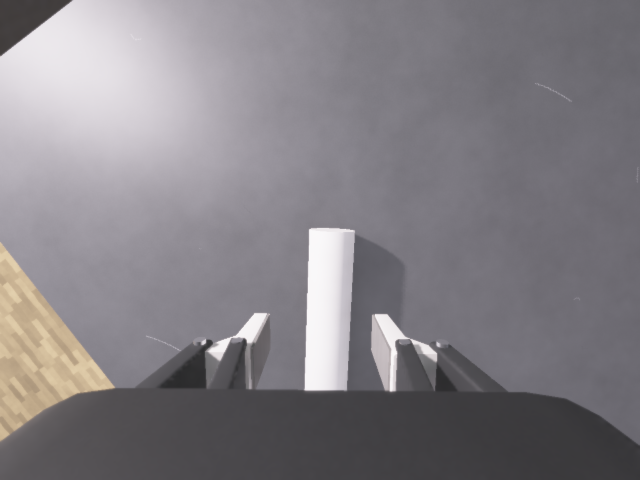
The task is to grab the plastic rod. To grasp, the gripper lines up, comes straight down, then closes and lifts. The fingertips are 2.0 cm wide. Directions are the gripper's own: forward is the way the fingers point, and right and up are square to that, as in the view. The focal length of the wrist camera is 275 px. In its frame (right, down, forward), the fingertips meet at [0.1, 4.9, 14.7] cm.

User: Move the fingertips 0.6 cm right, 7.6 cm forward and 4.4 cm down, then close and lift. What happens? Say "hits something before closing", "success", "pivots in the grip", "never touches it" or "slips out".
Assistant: success
